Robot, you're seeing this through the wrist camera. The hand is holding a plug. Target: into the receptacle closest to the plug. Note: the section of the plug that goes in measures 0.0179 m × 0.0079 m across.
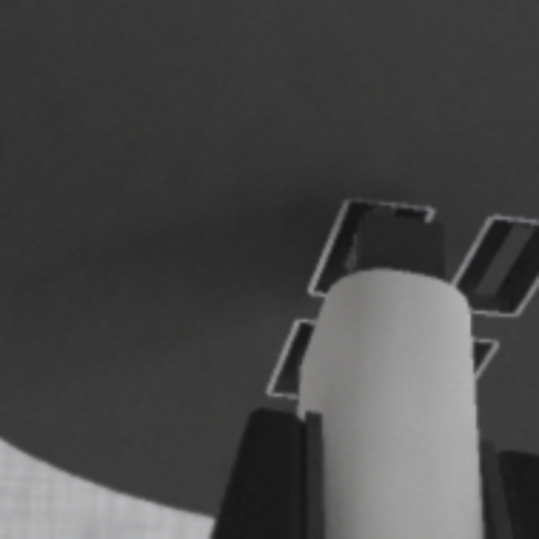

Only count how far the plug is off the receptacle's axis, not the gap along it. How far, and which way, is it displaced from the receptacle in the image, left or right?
1.4 mm right
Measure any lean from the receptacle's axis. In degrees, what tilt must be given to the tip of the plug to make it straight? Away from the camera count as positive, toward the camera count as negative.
-5°
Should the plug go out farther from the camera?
Yes
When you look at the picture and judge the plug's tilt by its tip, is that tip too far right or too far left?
The tip is too far right.
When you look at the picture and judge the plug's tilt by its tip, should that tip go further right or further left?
The tip should go further left.
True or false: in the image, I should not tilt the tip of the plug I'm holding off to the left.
False
